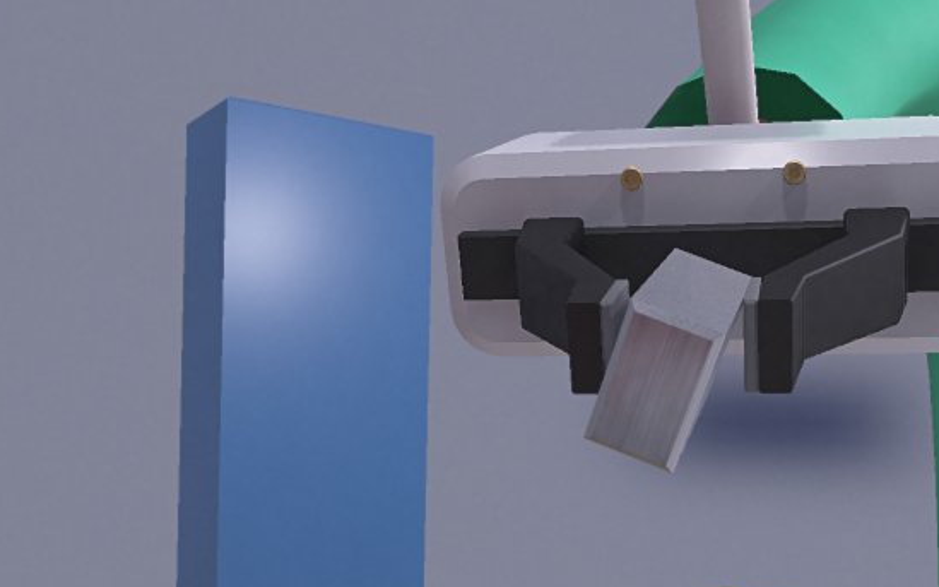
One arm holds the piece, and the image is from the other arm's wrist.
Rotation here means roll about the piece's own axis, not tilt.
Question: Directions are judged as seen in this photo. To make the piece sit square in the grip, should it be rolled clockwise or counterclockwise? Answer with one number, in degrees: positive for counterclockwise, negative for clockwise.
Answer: 22
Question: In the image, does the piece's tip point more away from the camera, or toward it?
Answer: toward
